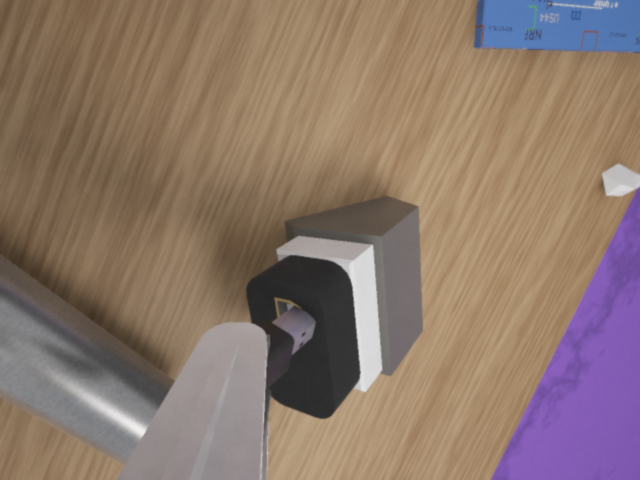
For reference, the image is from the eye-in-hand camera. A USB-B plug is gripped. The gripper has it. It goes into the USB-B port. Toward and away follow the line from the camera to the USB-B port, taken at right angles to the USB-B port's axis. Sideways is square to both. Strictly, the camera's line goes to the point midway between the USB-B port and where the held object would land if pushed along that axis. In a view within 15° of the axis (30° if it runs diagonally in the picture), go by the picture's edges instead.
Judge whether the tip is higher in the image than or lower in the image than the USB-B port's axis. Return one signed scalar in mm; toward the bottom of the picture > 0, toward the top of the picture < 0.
4.0
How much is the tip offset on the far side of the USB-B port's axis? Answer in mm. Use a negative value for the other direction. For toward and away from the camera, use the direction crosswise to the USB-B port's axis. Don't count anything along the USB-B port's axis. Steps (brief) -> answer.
Tip at (303, 322), USB-B port at (289, 315)
Gap along the axis ≈ 1.8 mm
Pushed straight in, it lands at (307, 319)
Its miss has a component of 11.1 px nearer to the camera
Scale that way ≈ 2.42 px/mm
Offset = 11.1 / 2.42 = 4.6 mm
=> -4.6
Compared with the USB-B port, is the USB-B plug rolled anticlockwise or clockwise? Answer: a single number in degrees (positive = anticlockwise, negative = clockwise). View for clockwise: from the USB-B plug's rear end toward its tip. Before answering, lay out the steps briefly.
Across its tip, its midline runs from (292, 316) to (314, 329)
Matched to the USB-B port, that would run from (292, 319) to (314, 325)
So it's rolled about 19° clockwise
=> -19
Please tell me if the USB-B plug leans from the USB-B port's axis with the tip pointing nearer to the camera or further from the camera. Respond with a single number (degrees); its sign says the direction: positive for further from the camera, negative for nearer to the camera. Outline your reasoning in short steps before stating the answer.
If it were straight, the USB-B plug would be seen about 48° from end-on
It's seen about 46° from end-on
Its rear end leans 48 - 46 = 2° nearer to the camera, so its tip points further from the camera
=> 2
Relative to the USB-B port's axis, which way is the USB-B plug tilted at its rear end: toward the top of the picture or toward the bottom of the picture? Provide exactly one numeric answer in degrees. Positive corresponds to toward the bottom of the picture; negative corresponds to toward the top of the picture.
-2
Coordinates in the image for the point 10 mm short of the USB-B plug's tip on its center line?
(281, 340)
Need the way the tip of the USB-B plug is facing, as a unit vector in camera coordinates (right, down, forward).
[0.54, -0.32, 0.78]
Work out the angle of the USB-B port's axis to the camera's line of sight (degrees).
48
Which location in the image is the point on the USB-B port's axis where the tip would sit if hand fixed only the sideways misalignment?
(285, 318)
